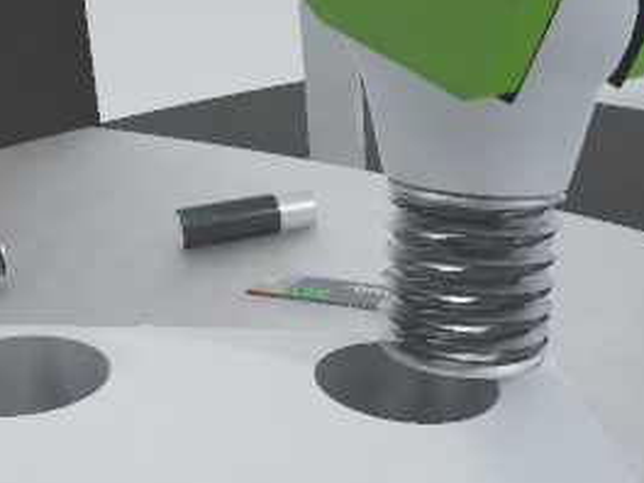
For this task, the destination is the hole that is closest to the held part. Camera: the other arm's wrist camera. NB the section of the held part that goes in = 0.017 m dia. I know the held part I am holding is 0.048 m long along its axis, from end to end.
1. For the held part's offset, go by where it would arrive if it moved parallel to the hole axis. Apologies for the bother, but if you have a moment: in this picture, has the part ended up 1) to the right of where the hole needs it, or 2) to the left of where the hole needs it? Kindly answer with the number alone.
1

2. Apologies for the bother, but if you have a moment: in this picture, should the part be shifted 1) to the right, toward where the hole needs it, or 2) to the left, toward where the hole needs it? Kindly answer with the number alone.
2

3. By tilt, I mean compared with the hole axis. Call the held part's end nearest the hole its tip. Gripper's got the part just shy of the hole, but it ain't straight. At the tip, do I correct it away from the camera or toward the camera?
Away

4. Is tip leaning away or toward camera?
toward

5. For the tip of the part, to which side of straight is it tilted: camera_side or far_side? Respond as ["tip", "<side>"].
["tip", "camera_side"]

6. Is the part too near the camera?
No

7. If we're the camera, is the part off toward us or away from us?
away from us

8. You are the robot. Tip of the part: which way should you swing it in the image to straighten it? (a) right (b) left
b
